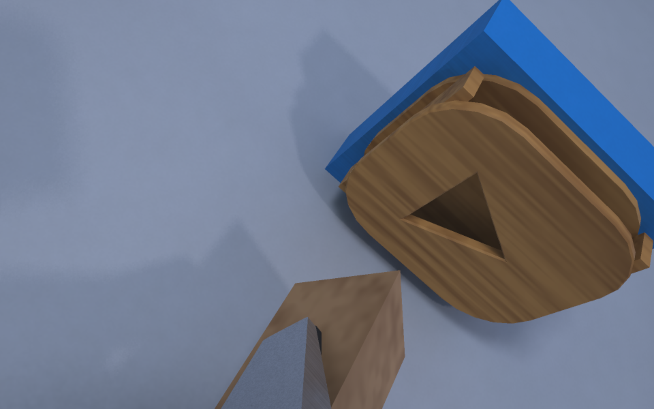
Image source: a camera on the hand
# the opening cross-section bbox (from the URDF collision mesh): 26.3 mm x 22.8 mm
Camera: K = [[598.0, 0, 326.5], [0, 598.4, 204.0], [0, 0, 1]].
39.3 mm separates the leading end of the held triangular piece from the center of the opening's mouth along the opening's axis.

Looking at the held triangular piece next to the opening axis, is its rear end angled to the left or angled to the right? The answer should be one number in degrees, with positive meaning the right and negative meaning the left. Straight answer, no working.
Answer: 0
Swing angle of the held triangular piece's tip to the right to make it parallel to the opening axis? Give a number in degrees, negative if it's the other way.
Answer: 0
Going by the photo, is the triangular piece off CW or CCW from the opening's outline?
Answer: It's off 18° CW.
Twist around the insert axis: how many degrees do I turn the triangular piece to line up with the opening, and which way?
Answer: 18°, counterclockwise
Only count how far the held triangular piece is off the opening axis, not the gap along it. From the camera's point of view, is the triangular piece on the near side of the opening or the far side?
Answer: The near side.
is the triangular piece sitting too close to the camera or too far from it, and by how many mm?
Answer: too close to the camera, 10.7 mm
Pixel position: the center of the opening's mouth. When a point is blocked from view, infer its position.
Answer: (459, 219)
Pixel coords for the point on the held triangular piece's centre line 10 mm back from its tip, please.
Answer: (343, 345)
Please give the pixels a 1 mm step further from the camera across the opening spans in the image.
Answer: 2.9
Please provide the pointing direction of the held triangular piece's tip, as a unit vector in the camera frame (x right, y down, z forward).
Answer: [0.44, -0.65, 0.62]
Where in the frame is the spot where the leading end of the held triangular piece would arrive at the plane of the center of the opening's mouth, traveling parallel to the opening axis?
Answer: (435, 171)
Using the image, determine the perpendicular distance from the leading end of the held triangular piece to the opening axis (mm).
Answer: 14.5
